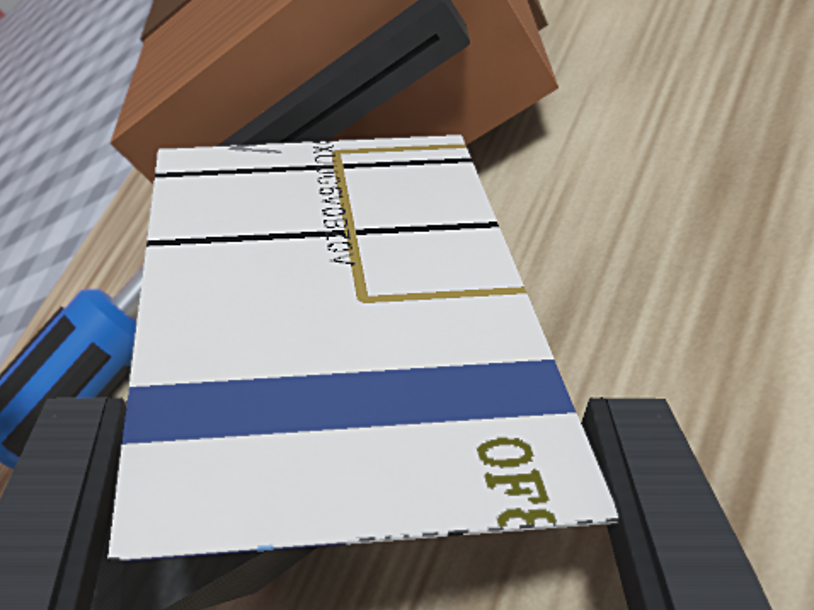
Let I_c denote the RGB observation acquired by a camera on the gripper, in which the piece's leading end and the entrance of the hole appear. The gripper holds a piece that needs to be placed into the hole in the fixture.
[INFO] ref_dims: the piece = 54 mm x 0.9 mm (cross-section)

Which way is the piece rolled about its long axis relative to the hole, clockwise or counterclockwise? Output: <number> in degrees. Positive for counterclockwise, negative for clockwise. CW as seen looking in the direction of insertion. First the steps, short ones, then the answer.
Across its tip, its midline runs from (166, 150) to (453, 137)
Matched to the hole, that would run from (205, 223) to (431, 53)
So it's rolled about 37° clockwise
Answer: -37
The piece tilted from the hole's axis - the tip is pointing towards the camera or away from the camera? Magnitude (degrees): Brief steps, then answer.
If it were straight, the piece would be seen about 31° from end-on
It's seen about 28° from end-on
Its tail end leans 31 - 28 = 3° towards the camera, so its tip points away from the camera
Answer: 3° away
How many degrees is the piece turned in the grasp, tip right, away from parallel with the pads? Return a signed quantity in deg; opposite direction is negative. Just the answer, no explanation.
-5
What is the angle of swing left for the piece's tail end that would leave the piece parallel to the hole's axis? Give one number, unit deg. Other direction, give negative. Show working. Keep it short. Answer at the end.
Tip at (311, 144)
50 mm back along its center line: (337, 322)
If it were straight, that would be at (304, 339)
The difference has a component of 32.4 px right
At about 7.3 px/mm, that's 32.4 / 7.3 = 4.4 mm
Its tail end leans asin(4.4 / 50) = 5° that way, so its tip points left
Answer: 5
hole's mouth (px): (312, 123)
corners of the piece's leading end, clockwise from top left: (166, 148), (453, 135), (453, 139), (167, 153)
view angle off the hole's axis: 30°
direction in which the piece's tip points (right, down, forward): [-0.09, -0.69, 0.71]
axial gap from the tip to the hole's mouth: 7.2 mm
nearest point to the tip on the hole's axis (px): (311, 144)
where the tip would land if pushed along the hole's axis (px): (312, 122)
